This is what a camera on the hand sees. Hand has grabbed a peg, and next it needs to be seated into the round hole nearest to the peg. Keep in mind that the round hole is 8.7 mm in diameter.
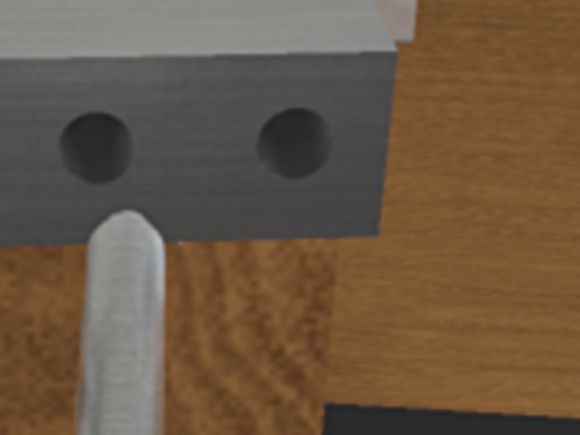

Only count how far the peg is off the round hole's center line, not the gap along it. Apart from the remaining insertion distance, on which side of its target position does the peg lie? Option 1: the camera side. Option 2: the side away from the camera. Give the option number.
1
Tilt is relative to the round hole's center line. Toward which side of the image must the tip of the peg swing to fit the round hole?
Left
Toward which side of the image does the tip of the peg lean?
Right
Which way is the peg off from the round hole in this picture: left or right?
right
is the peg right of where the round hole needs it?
yes
